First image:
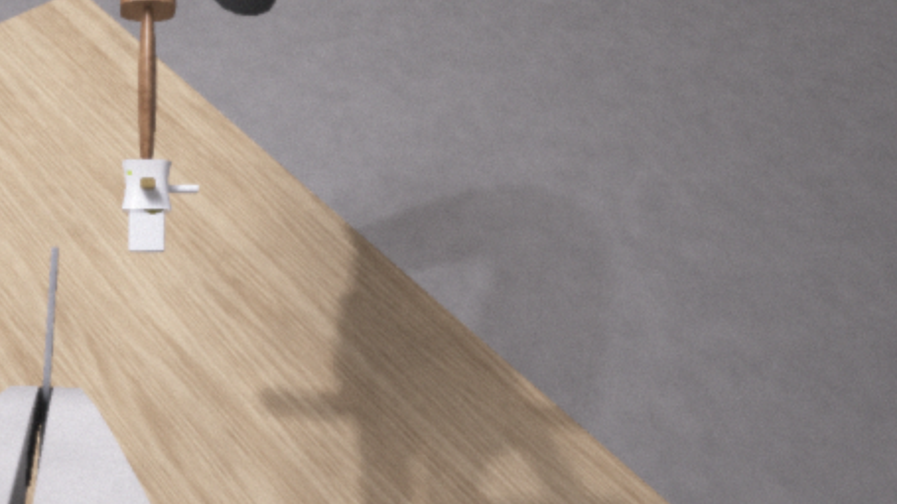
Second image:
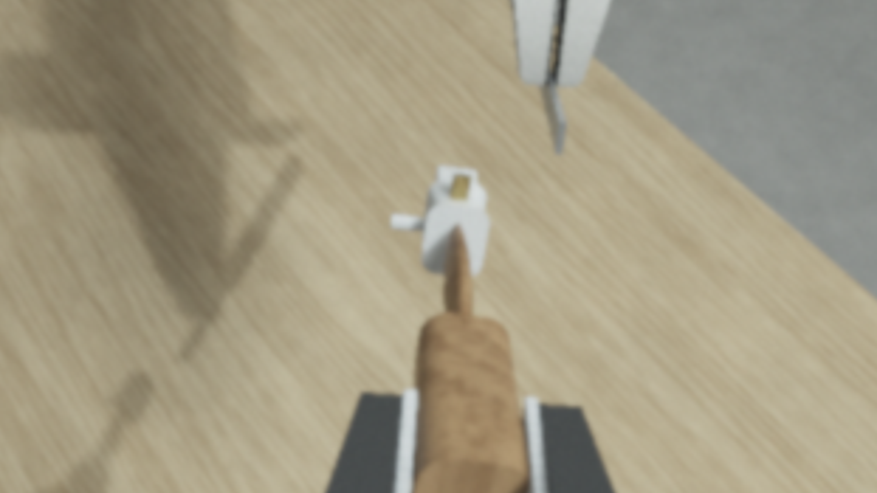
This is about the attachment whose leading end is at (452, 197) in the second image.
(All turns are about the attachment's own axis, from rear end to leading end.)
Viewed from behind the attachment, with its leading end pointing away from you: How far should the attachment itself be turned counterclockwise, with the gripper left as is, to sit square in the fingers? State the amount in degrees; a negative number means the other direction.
4
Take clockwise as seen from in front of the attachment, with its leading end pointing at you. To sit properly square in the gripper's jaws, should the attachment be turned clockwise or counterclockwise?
clockwise
